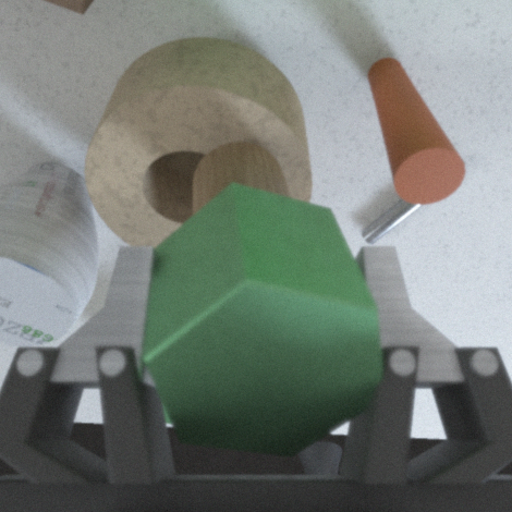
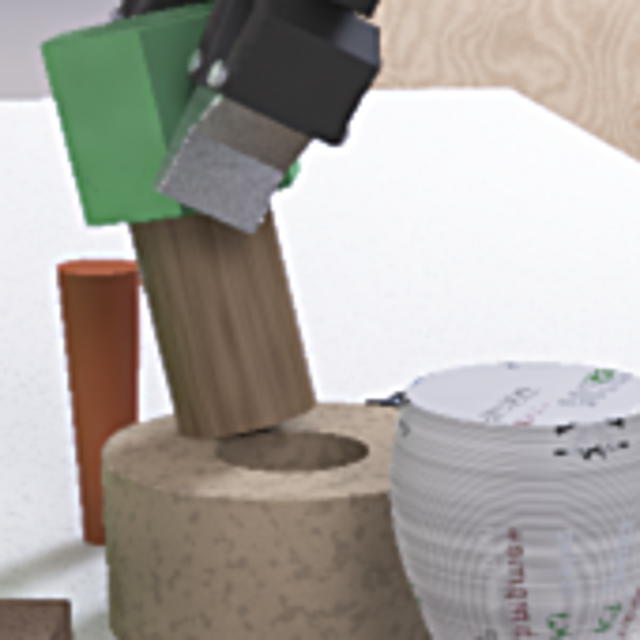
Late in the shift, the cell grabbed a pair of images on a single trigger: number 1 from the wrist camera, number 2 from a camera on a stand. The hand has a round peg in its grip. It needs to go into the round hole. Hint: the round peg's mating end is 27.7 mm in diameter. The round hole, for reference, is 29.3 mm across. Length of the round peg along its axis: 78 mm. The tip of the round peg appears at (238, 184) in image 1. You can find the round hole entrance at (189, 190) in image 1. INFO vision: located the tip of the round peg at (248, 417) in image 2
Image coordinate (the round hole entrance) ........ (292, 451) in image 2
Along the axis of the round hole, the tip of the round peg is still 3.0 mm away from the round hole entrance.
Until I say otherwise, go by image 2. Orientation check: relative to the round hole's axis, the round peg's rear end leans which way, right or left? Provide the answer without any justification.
left
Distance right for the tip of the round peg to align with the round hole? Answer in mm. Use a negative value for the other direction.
+8.3
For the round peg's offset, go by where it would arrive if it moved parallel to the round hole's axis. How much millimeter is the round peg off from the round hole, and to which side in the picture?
8.3 mm to the left
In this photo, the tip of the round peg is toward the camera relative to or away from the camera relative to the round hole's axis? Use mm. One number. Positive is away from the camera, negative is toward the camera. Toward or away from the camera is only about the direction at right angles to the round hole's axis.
+14.1
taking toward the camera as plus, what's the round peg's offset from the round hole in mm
-14.1 mm
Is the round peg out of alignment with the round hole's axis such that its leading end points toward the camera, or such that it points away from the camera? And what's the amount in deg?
toward, 3.5°
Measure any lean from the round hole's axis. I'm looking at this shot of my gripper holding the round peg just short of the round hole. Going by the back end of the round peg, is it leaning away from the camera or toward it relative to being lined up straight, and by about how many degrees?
Away from the camera, 3.5°
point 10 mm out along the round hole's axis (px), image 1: (185, 210)
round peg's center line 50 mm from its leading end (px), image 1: (256, 285)
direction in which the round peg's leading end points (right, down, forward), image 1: [-0.11, -0.51, 0.85]
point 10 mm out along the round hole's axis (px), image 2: (291, 400)
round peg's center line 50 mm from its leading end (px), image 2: (188, 164)
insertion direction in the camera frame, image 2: [-0.02, 0.94, 0.33]
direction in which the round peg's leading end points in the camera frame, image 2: [0.19, 0.94, 0.29]
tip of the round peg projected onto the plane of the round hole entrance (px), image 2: (248, 432)
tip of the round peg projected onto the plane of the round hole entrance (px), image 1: (238, 178)
